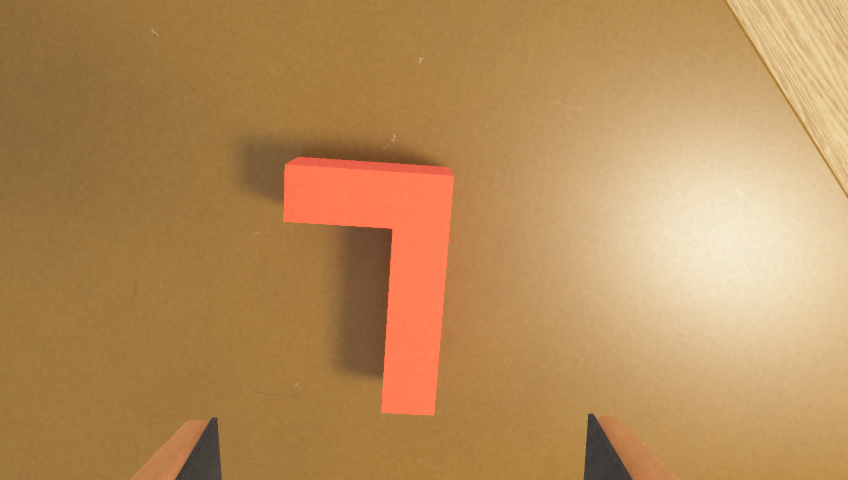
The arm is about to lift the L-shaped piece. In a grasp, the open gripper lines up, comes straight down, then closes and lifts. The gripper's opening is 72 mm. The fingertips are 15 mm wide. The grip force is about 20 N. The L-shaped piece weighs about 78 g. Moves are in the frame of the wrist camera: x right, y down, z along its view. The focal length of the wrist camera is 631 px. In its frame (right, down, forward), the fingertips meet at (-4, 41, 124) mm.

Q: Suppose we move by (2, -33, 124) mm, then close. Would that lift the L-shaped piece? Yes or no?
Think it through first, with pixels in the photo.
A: Open fingertips: (326, 261) and (509, 260)
Their height above the table: 21 mm
Way in: clear.
The fingers overlap it by 9 mm from their tips.
Width at the pads: 21 mm
Once gripped, the pads press on it head-on.
Weight: about 78 g
Center of mass: (394, 260), 9 mm horizontally from the middle of where it's gripped
The pads can hold that.
Answer: Yes

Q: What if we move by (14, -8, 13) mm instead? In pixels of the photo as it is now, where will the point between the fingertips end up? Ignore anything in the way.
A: (472, 393)
